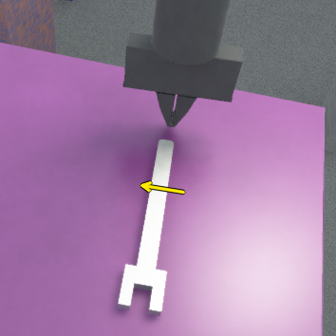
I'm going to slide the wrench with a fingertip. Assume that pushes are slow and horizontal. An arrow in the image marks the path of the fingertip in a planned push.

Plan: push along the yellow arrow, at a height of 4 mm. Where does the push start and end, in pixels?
From [183, 192] to [142, 185]

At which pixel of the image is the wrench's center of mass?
[153, 223]

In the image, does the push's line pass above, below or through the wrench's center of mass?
Above it

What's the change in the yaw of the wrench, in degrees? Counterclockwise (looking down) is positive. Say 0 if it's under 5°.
18
